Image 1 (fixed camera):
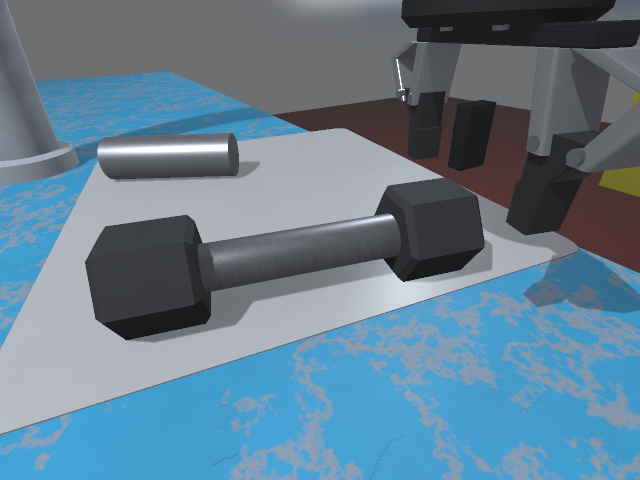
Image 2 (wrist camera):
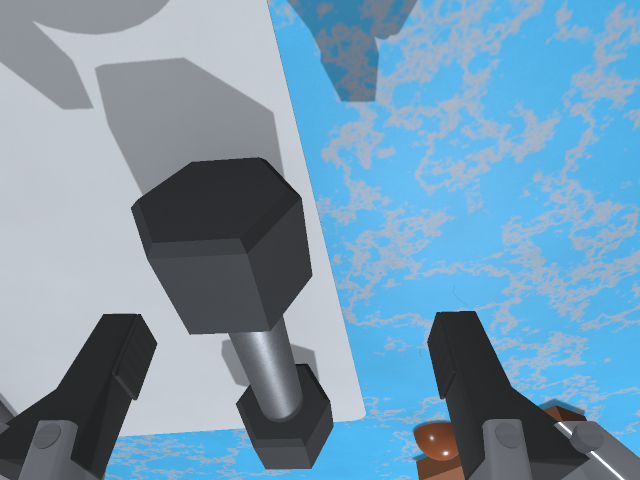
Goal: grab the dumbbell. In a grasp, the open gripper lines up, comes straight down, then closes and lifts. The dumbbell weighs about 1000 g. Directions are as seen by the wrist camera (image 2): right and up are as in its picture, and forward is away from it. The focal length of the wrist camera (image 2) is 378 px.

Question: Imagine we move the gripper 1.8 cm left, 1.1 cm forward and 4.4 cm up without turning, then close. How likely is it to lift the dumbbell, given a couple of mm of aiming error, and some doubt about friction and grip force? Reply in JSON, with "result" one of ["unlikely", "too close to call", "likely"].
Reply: {"result": "unlikely"}

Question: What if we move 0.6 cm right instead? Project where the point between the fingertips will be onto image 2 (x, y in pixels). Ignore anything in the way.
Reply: [313, 328]

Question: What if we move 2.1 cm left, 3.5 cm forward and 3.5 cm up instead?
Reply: [238, 207]

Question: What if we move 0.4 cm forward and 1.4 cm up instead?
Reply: [290, 275]

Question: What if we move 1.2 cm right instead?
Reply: [334, 328]

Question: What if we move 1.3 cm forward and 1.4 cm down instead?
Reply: [293, 363]

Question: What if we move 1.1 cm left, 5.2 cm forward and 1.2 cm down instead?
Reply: [273, 328]

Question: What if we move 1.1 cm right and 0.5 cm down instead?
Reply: [330, 347]

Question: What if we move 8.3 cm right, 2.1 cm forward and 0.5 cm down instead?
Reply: [553, 329]
